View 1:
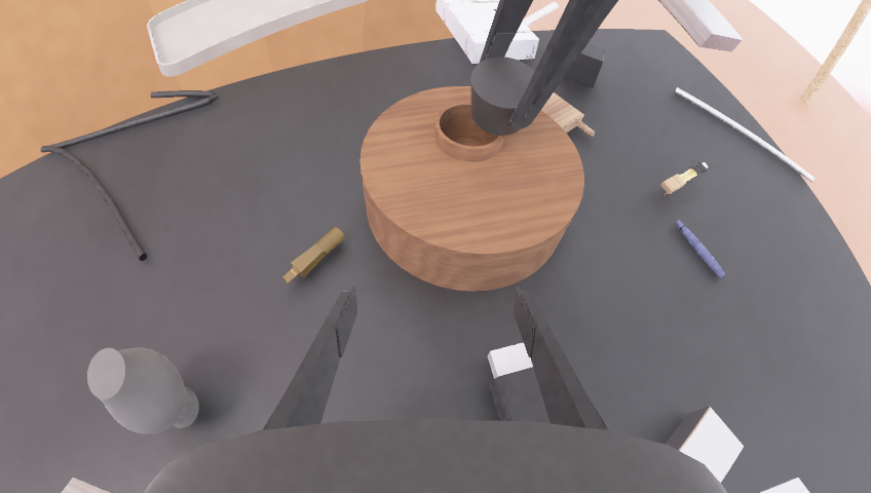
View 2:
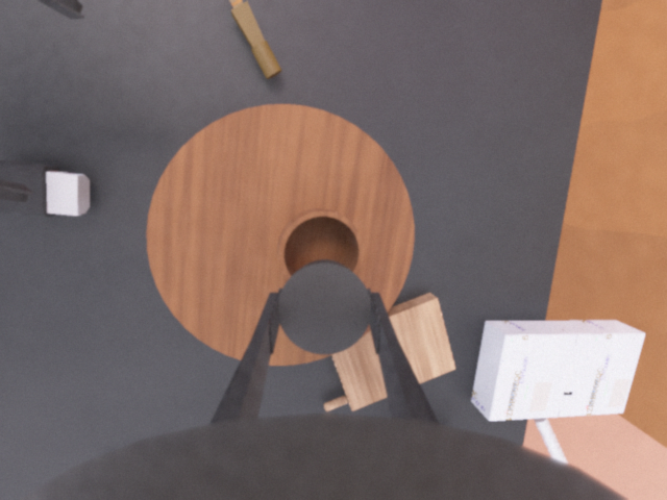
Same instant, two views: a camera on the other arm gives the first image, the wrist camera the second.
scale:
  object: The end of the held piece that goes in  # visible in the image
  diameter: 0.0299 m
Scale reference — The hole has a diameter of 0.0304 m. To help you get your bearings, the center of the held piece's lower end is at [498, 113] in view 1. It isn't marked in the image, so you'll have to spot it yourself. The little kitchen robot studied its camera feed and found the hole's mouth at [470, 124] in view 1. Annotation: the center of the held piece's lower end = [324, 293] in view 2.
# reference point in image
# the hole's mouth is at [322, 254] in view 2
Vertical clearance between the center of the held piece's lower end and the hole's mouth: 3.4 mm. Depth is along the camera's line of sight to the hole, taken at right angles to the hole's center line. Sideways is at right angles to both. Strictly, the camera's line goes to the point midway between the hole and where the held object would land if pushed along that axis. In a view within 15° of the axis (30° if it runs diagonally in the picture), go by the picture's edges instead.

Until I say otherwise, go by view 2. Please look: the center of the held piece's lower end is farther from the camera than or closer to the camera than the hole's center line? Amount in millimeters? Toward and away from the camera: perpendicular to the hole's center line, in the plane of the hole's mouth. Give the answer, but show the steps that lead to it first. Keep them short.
View 2: leading end at [324, 293], hole at [322, 254]
View 1: leading end at [498, 113], hole at [470, 124]
Let g be the gap along the axis, d the offset away from view 2's camera, and s the offset to the right in view 2
s ≈ -7.3 mm
In view 2 it looks 13.2 mm out along the axis: 0.29 g + 0.95 d + 0.08 s = 13.2
In view 1 it looks 7.9 mm out along the axis: 0.75 g + 0.58 d + 0.33 s = 7.9
Solving: g = 3.3 mm, d = 13.5 mm
Answer: 13.5 mm farther

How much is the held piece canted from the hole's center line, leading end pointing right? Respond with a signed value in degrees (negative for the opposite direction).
+6

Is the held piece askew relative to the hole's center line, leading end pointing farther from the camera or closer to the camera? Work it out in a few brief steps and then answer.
Leading end at [324, 293]
20 mm back along its center line: [324, 306]
If it were straight, that would be at [334, 312]
The difference has a component of 9.7 px closer to the camera
At about 2.64 px/mm, that's 9.7 / 2.64 = 3.7 mm
Its back end leans asin(3.7 / 20) = 11° that way, so its leading end points farther from the camera
Answer: Farther

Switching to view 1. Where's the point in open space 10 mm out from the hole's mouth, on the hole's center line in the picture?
[472, 108]

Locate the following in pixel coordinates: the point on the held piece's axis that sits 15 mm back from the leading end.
[503, 93]

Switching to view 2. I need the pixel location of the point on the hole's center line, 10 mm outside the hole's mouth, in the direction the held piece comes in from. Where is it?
[326, 260]

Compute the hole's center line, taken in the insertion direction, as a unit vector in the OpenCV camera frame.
[-0.18, -0.23, 0.96]

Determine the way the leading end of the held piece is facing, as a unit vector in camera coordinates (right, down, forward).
[0.00, -0.12, 0.99]

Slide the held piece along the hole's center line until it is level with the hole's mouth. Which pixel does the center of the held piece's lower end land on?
[323, 290]

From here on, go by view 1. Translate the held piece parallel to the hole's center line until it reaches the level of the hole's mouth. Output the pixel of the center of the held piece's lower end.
[497, 118]
